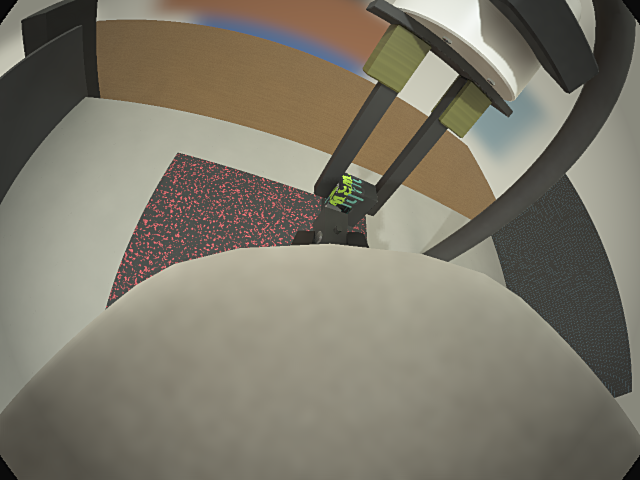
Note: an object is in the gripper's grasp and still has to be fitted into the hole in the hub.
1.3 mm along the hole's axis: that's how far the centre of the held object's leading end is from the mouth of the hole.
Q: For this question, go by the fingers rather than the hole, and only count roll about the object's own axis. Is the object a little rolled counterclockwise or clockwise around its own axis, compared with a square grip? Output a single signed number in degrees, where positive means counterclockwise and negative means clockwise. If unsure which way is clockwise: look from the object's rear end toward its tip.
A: -26
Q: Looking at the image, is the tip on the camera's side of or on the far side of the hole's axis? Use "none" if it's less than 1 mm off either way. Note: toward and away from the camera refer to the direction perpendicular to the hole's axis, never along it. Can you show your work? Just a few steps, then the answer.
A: Tip at (329,208), hole at (340,210)
Gap along the axis ≈ 1.3 mm
Pushed straight in, it lands at (329,206)
Its miss has a component of 4.0 px towards the camera
Scale that way ≈ 0.96 px/mm
Offset = 4.0 / 0.96 = 4.2 mm
Final answer: camera's side
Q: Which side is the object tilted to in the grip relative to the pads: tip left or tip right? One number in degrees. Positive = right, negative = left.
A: -2
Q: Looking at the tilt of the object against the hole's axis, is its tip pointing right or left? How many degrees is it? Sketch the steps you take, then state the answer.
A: Tip at (329,208)
20 mm back along its center line: (330,231)
If it were straight, that would be at (329,230)
The difference has a component of 0.5 px right
At about 1.54 px/mm, that's 0.5 / 1.54 = 0.3 mm
Its rear end leans asin(0.3 / 20) = 1° that way, so its tip points left
Final answer: left, 1°
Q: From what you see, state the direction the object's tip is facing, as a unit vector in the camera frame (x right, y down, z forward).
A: [0.02, -0.83, 0.55]
